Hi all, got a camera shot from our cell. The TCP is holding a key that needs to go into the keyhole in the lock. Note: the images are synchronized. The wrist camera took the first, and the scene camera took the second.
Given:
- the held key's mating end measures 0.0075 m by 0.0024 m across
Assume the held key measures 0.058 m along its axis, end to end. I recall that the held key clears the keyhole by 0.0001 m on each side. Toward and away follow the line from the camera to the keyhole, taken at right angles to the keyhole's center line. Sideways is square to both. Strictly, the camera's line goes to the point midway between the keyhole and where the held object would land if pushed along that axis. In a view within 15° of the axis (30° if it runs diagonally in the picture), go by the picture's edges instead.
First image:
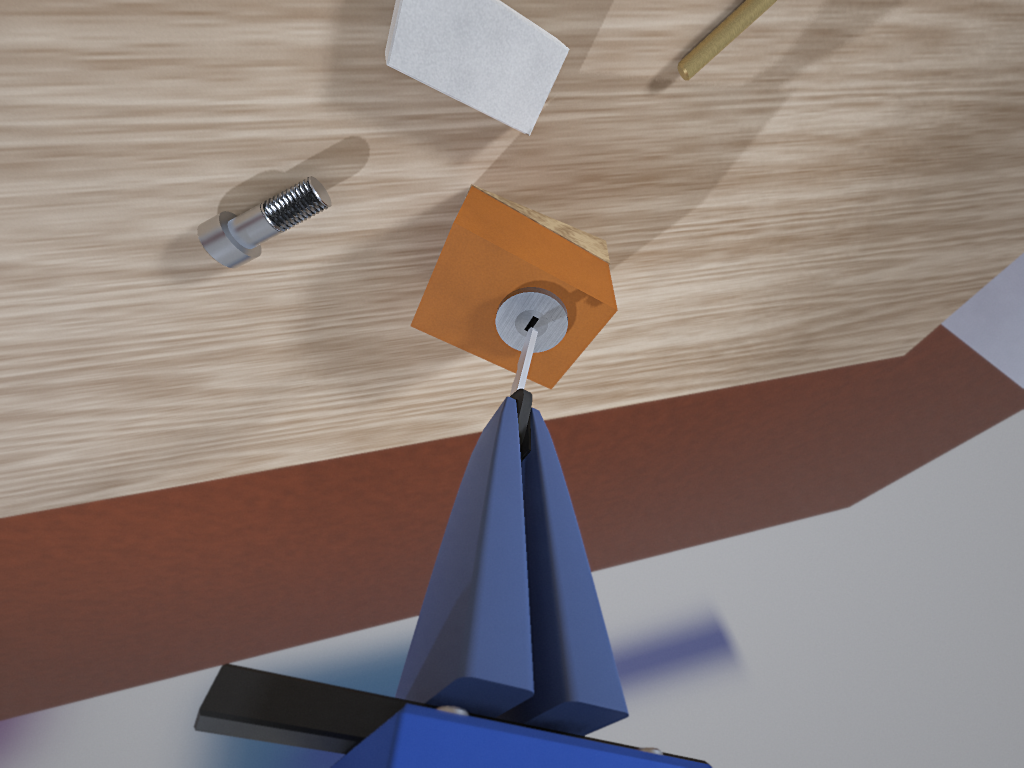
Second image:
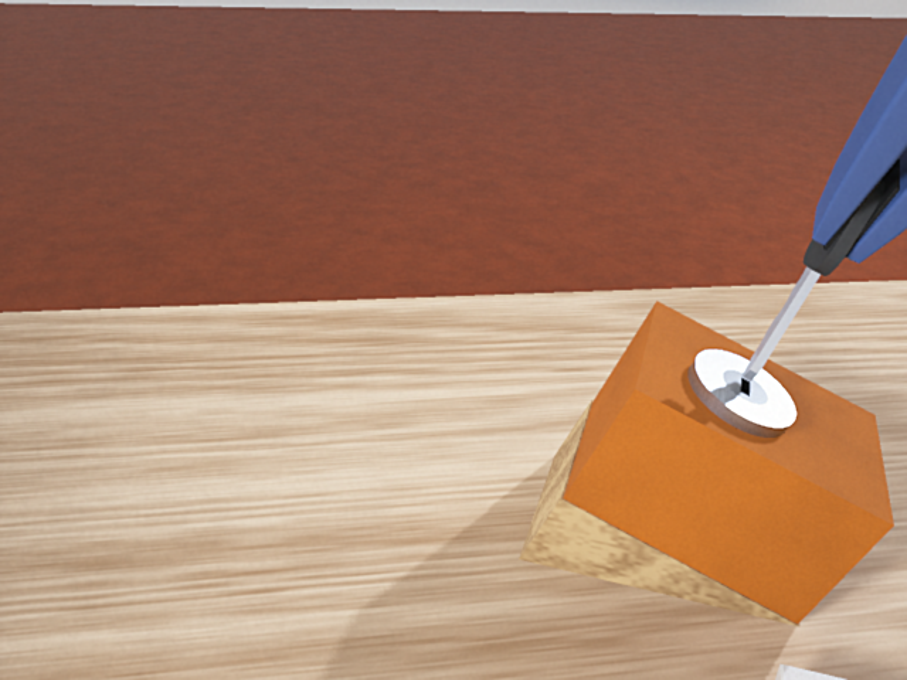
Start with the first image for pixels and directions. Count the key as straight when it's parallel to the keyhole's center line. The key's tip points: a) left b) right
b

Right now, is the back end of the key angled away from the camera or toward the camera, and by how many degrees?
Away from the camera, 16 degrees

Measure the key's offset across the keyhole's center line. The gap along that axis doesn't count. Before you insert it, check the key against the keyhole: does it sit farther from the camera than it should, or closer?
Farther
